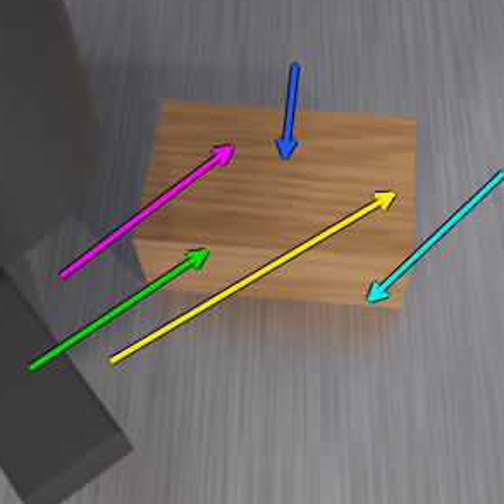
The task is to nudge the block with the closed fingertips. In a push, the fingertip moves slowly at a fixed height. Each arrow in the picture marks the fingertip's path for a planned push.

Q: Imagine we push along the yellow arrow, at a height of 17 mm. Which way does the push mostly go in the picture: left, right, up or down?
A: right

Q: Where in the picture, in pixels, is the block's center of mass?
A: (281, 203)

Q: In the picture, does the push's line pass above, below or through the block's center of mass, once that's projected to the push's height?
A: Below it

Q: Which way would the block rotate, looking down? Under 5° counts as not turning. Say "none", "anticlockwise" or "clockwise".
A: anticlockwise
